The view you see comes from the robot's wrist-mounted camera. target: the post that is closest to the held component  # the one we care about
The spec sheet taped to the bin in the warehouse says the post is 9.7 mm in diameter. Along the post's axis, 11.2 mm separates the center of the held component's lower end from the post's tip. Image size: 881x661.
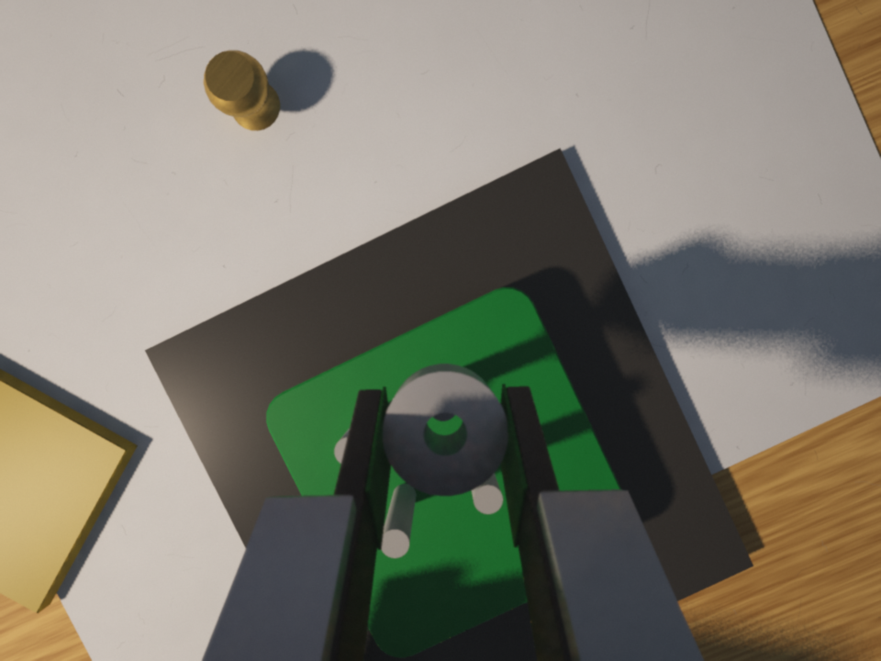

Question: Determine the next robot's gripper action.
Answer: It's lined up and straight, so push it straight on.
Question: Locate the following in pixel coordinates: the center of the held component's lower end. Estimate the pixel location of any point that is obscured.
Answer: (444, 416)
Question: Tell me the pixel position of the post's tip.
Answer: (443, 406)
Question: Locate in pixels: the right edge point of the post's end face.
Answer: (457, 406)
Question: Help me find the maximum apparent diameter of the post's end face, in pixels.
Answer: 29 px
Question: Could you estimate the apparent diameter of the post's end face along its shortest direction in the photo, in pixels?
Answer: 29 px
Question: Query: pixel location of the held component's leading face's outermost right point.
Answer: (497, 416)
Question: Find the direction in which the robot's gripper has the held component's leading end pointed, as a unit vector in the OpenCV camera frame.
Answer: [0.00, -0.03, 1.00]
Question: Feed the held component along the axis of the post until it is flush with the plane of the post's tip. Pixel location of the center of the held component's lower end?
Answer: (444, 407)
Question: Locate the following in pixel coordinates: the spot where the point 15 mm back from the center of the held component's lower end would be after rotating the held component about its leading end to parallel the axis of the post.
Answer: (445, 431)
